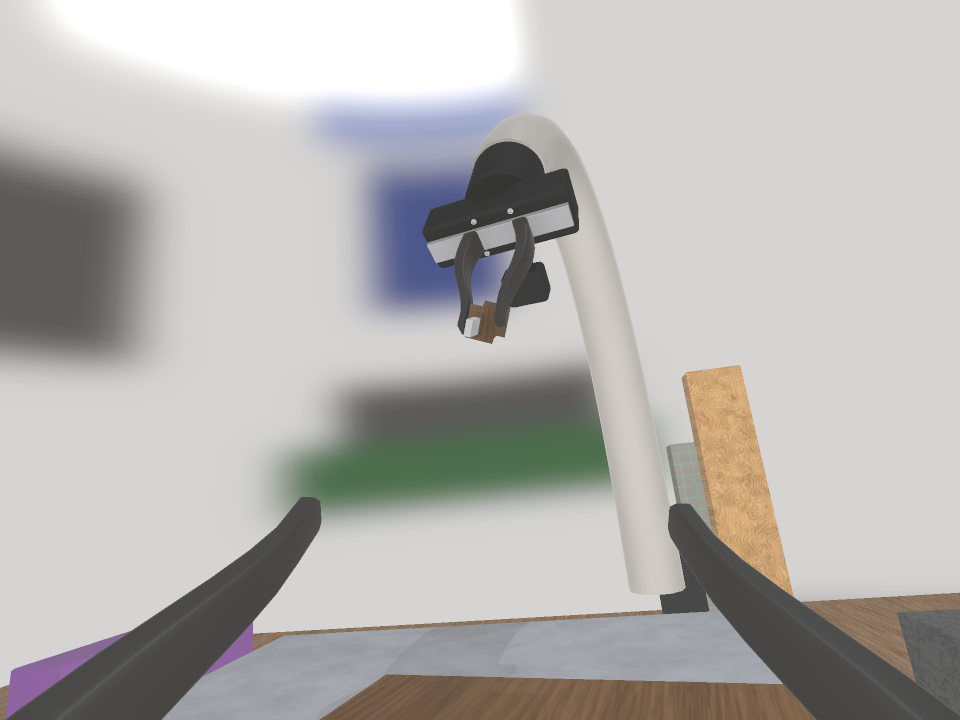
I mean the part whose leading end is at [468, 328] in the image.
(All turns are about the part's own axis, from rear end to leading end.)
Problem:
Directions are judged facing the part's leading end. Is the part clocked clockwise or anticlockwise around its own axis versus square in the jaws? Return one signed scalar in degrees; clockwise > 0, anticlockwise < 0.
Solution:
25
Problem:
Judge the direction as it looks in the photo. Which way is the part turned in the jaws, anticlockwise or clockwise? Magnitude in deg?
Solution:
25° clockwise
